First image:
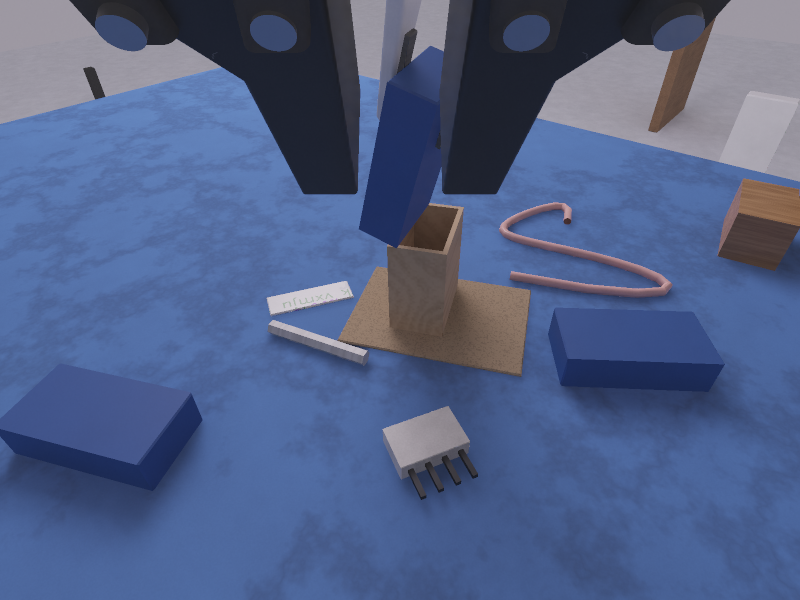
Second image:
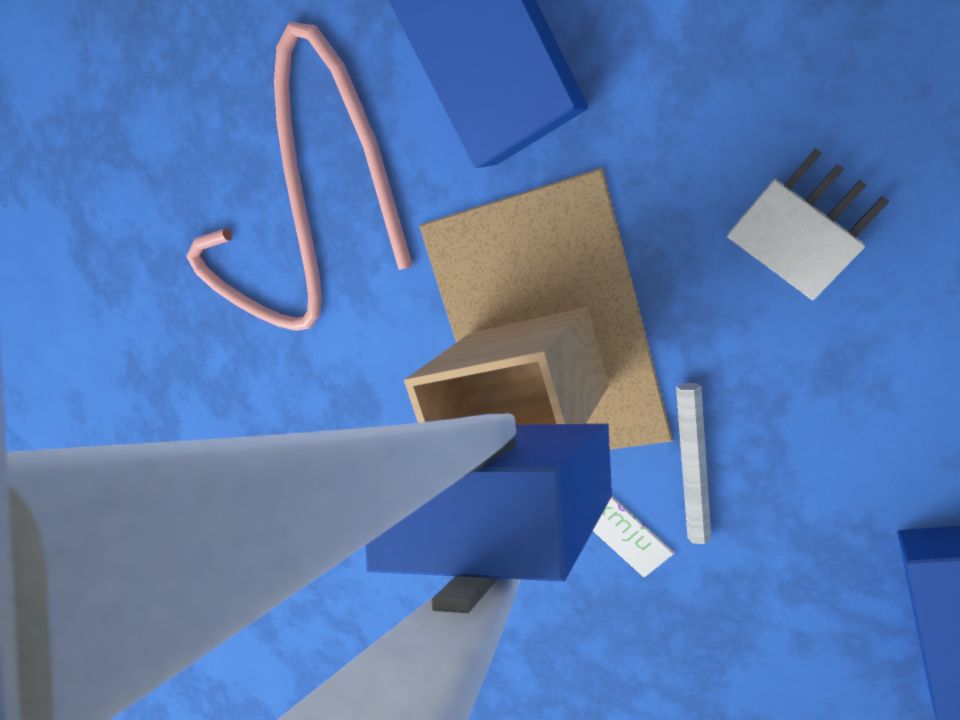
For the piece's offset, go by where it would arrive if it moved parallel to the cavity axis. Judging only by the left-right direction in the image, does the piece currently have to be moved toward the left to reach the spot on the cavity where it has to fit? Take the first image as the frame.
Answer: No
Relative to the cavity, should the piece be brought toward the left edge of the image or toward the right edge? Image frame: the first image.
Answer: It should be brought toward the right edge.
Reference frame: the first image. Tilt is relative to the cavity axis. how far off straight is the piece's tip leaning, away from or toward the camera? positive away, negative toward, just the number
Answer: +12°
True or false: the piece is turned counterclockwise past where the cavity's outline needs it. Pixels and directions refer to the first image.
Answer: False
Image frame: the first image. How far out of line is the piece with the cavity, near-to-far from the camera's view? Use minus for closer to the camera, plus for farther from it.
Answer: -17.0 mm
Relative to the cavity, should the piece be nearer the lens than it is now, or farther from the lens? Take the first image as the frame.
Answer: Farther
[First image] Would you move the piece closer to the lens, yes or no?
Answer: No
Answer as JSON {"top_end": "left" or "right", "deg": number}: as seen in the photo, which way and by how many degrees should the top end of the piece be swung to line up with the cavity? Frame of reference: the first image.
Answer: {"top_end": "left", "deg": 12}
